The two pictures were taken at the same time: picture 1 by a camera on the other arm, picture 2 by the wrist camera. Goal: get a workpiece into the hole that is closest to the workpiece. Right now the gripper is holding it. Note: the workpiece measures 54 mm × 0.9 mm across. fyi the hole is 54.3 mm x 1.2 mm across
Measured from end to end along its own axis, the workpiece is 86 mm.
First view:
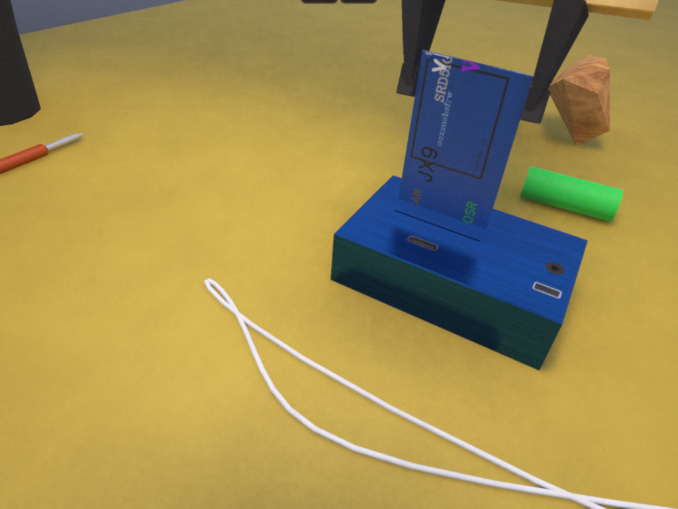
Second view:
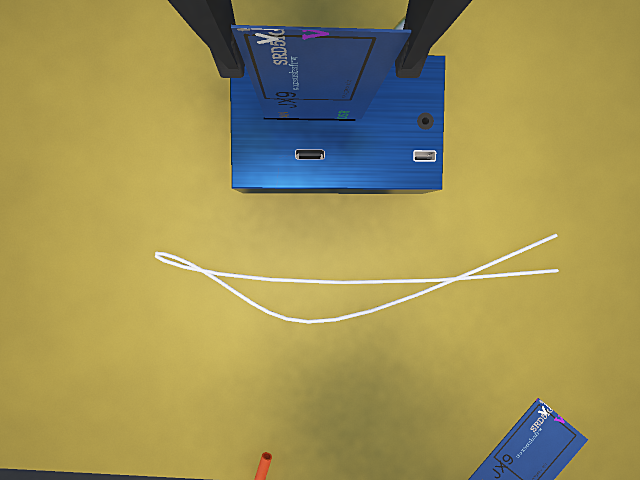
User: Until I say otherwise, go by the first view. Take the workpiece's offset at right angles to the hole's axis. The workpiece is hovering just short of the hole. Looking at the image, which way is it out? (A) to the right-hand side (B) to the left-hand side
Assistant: A
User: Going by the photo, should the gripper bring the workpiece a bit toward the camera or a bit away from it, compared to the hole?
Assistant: A bit away from the camera, 2.7 mm.
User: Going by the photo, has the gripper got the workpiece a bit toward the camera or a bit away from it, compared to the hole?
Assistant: A bit toward the camera, 2.7 mm.
